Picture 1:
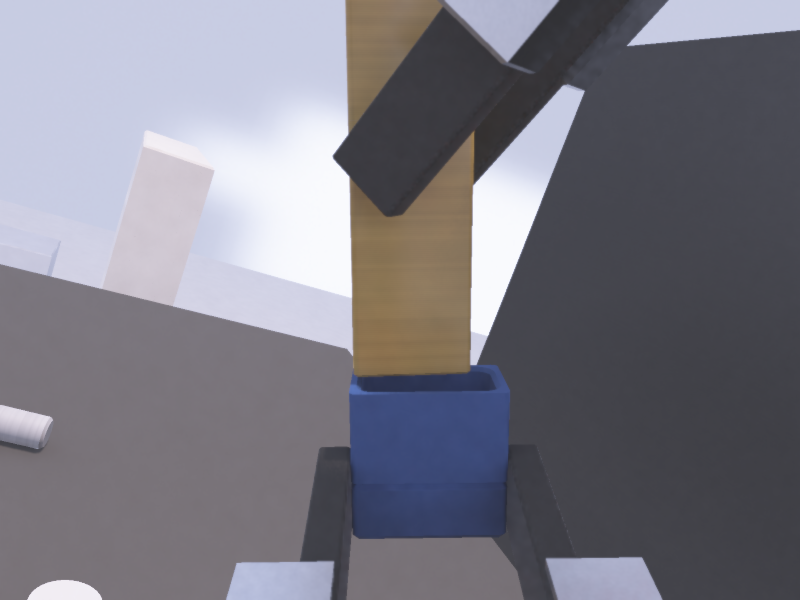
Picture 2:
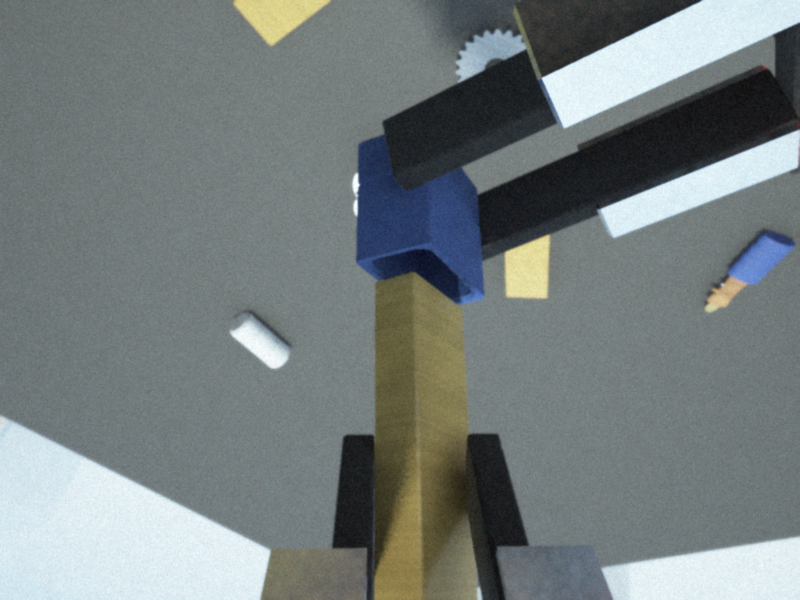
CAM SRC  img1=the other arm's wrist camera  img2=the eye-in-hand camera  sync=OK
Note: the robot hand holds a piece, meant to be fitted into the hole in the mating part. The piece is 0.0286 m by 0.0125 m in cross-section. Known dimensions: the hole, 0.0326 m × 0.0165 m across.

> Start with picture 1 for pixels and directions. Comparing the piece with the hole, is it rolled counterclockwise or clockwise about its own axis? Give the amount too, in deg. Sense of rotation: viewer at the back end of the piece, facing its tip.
Counterclockwise, 3.9°
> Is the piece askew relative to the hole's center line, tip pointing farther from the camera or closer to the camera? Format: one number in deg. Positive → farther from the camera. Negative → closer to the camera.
0.0
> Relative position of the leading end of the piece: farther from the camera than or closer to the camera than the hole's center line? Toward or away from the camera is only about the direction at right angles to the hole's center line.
Farther
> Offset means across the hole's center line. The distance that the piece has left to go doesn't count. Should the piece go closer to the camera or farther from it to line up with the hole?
Closer
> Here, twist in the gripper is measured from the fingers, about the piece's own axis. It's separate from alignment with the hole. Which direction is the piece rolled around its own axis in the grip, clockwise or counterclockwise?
Counterclockwise
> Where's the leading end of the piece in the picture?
(410, 368)
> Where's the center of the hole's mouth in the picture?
(427, 378)
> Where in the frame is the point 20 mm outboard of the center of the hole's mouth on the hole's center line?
(427, 299)
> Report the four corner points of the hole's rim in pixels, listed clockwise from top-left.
(362, 369), (488, 367), (498, 389), (359, 390)
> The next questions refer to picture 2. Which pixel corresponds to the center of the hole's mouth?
(424, 281)
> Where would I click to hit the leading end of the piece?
(420, 295)
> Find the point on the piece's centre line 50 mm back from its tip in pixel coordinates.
(425, 481)
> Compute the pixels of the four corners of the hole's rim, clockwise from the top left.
(367, 263), (426, 248), (474, 297), (422, 308)
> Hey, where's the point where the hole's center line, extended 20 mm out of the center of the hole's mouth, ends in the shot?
(426, 351)
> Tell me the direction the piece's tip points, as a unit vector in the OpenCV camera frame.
[-0.01, -0.91, 0.41]
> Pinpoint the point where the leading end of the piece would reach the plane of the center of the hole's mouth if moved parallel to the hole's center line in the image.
(420, 289)
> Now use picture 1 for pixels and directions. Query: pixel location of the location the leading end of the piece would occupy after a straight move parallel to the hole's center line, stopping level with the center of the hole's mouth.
(410, 374)
